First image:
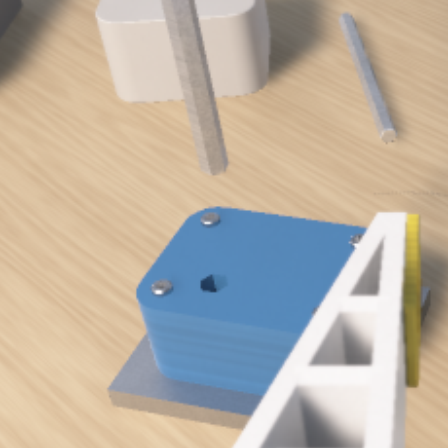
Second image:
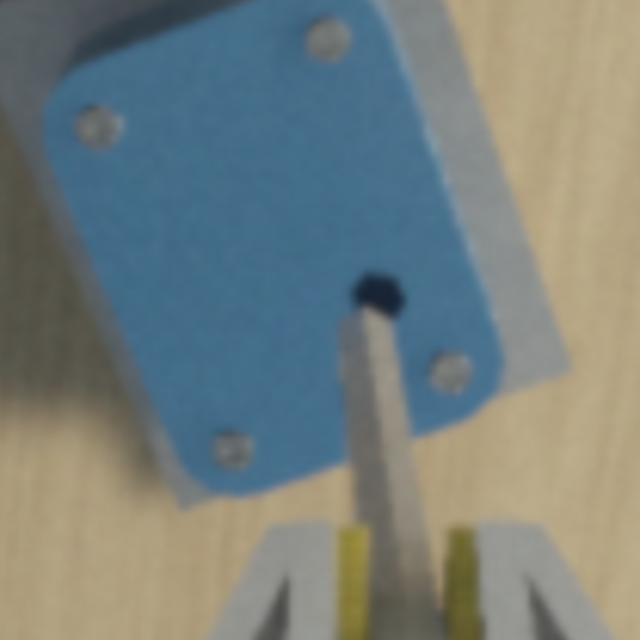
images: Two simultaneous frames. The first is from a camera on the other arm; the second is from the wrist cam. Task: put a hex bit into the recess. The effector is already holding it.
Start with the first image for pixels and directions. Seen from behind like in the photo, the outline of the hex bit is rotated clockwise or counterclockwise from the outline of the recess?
clockwise
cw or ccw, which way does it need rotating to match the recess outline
ccw
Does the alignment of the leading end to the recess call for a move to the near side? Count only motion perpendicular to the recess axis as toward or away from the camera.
no
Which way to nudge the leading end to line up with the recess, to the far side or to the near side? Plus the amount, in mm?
2.9 mm to the far side
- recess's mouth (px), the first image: [213, 283]
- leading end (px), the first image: [215, 168]
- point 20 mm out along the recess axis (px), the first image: [195, 201]
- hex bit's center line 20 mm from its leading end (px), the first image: [193, 69]
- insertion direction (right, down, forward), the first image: [0.01, 0.76, 0.65]
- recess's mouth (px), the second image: [377, 299]
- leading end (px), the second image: [363, 335]
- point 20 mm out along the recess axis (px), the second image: [383, 364]
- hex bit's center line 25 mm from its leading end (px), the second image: [377, 435]
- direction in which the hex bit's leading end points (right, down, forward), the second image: [-0.05, -0.42, 0.91]
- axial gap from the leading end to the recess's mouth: 28.2 mm
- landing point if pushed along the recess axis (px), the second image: [356, 246]
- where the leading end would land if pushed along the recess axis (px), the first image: [240, 287]
